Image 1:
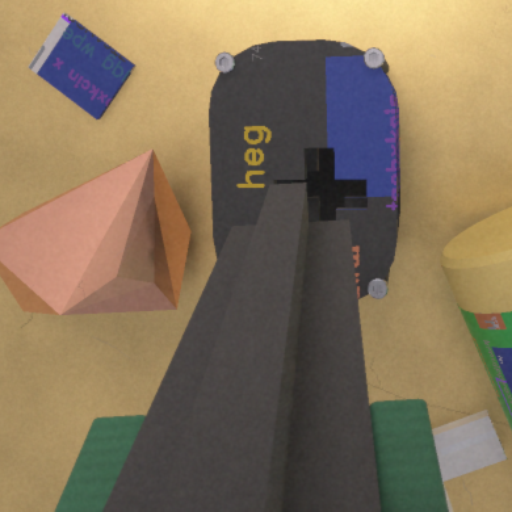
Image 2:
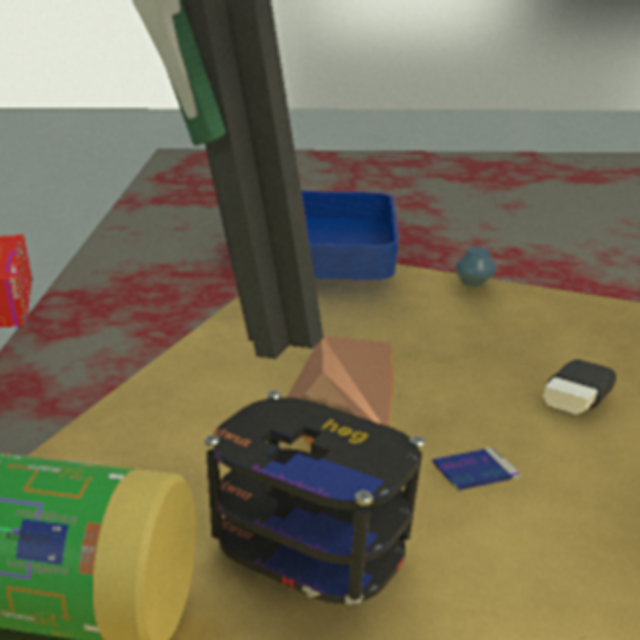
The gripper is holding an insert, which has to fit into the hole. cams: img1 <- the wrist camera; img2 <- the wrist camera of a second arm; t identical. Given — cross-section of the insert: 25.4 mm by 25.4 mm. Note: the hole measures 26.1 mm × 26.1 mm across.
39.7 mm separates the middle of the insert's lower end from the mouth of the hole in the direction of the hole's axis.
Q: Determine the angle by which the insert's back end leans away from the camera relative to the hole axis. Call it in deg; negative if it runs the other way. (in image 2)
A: -2

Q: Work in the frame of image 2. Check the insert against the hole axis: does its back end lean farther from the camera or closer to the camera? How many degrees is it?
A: closer, 2 degrees

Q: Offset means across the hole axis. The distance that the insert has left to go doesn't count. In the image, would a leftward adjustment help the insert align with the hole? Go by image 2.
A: No

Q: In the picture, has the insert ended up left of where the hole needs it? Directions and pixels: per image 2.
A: Yes

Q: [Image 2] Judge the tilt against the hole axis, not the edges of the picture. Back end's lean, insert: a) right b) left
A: b

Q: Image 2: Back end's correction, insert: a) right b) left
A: a

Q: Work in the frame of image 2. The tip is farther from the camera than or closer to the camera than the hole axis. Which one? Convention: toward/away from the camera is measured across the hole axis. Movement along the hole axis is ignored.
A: farther

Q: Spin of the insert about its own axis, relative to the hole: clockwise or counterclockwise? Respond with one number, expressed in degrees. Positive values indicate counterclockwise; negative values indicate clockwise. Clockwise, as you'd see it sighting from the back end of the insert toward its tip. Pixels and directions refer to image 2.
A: 1

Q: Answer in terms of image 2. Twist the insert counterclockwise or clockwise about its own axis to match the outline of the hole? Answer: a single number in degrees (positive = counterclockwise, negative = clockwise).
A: -1
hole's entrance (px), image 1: (320, 194)
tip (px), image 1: (292, 240)
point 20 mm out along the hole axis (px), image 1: (308, 205)
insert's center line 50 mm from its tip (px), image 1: (274, 353)
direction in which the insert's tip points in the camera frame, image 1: [-0.02, -0.21, 0.98]
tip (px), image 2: (285, 339)
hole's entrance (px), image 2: (294, 444)
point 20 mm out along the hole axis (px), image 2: (295, 396)
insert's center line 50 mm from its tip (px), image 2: (256, 186)
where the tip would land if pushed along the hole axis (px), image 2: (284, 440)
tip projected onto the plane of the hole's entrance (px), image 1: (318, 211)
